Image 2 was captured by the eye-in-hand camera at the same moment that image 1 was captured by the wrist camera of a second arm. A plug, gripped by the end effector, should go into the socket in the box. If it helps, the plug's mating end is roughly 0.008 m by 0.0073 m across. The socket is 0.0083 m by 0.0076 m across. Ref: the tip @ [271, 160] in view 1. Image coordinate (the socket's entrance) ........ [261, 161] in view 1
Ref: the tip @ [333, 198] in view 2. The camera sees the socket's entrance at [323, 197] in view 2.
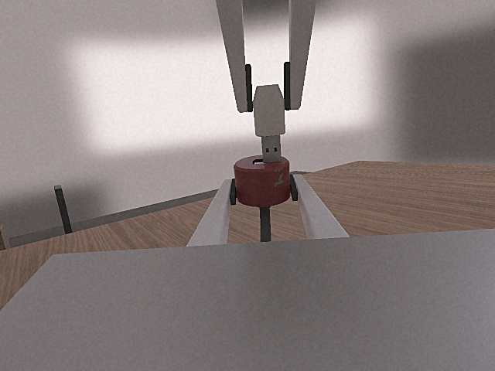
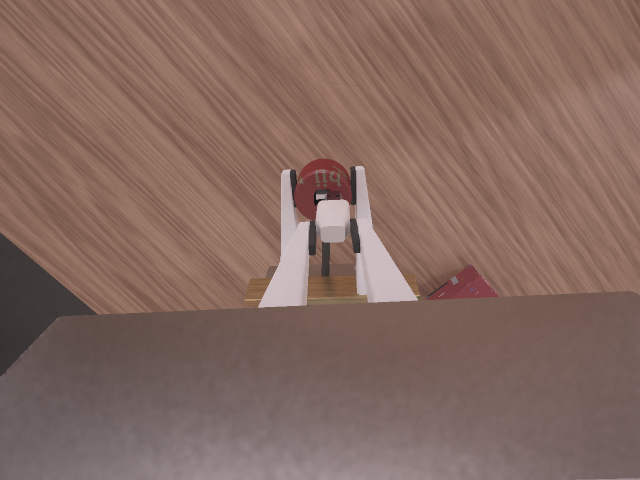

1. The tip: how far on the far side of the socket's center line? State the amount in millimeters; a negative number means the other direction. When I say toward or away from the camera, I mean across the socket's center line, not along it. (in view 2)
0

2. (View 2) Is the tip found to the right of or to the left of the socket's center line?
right
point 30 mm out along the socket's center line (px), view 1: [256, 91]
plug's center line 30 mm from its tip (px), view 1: [267, 90]
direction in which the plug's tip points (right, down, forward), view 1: [0.09, 0.93, 0.35]
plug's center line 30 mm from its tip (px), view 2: [332, 231]
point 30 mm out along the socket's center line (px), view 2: [320, 229]
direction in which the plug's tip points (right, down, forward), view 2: [0.05, -0.50, 0.87]
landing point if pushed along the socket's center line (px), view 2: [333, 198]
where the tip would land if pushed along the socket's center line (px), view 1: [271, 160]
